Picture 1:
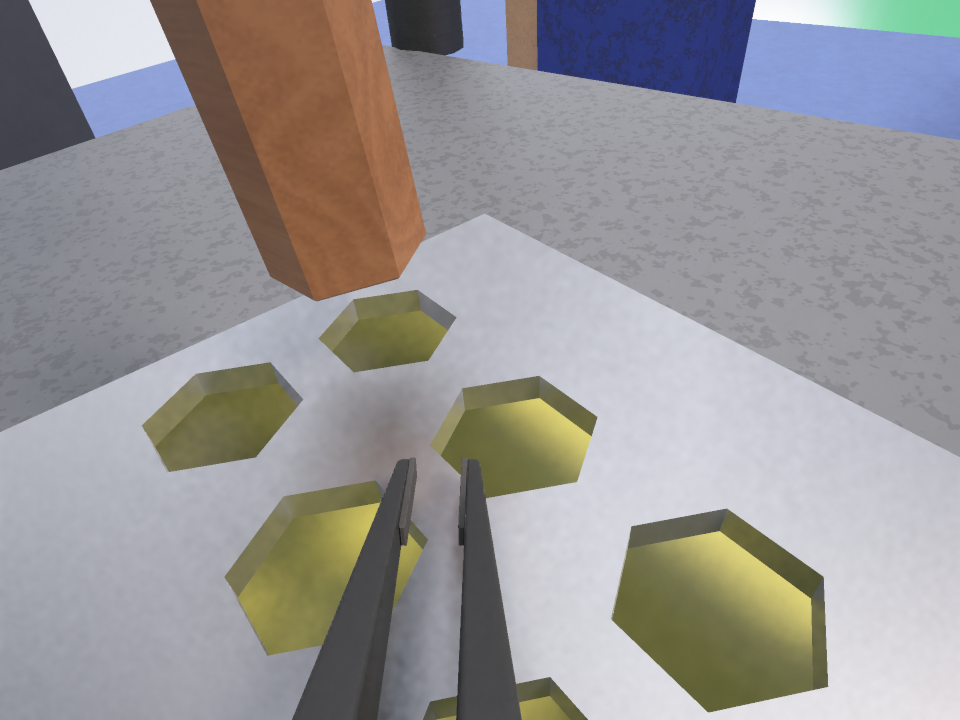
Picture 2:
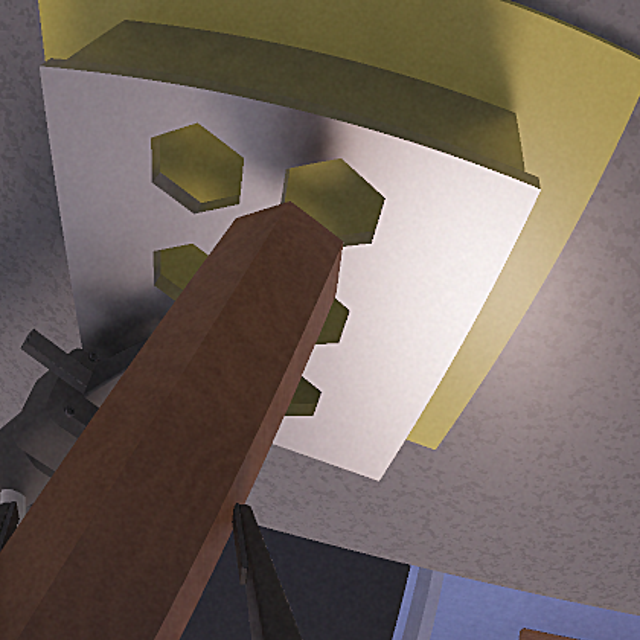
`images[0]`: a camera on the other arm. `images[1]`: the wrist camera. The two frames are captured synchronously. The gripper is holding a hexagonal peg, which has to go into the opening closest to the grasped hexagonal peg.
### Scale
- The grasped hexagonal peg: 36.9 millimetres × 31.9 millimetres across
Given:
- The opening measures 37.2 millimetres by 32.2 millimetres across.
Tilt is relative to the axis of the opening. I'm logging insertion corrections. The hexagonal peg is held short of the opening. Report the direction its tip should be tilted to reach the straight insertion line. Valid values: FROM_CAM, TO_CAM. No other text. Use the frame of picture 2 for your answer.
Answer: TO_CAM
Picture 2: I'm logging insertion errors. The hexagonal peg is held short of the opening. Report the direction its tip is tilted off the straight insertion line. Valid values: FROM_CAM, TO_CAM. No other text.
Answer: FROM_CAM
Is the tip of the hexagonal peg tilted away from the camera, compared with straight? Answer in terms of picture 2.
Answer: Yes
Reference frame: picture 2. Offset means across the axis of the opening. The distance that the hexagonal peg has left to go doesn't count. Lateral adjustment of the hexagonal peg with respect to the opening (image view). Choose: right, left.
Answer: Right
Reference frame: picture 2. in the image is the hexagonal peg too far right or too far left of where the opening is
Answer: too far left
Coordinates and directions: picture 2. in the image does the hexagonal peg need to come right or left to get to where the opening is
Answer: right
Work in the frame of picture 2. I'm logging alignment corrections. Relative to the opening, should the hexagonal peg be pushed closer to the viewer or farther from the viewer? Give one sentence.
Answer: It should be pushed closer to the viewer.
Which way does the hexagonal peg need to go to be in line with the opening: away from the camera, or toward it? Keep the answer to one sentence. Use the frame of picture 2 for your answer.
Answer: It needs to go toward the camera.
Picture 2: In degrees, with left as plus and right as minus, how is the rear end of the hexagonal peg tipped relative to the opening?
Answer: +3°
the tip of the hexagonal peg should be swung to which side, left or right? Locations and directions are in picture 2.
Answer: left
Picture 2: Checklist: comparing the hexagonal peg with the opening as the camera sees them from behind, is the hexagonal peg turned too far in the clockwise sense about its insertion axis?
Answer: No
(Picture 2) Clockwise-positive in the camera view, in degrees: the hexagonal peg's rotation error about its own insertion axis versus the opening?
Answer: -7°
